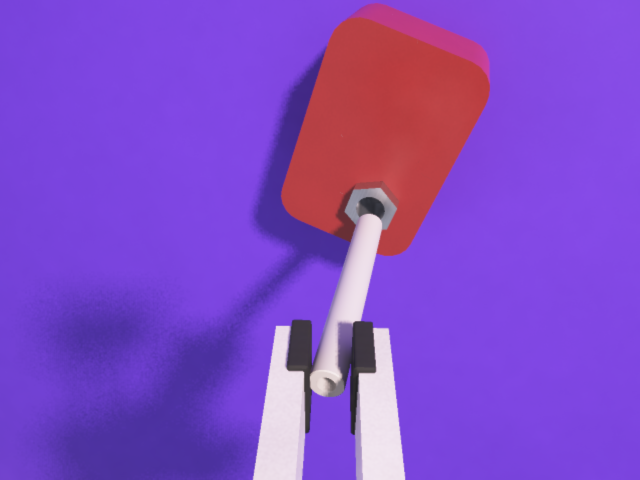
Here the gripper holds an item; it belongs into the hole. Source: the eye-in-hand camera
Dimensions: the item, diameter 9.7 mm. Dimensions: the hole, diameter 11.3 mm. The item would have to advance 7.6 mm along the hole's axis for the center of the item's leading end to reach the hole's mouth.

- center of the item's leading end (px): [369, 225]
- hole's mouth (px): [370, 209]
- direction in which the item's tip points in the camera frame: [0.22, -0.54, 0.82]
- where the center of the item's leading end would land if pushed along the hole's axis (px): [373, 215]
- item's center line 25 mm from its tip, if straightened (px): [355, 261]
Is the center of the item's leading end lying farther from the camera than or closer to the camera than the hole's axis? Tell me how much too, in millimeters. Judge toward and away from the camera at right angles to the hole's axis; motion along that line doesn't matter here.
1.9 mm farther
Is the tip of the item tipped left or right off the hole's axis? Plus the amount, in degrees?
3° left
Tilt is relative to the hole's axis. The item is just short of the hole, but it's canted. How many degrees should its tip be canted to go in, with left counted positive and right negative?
-3°
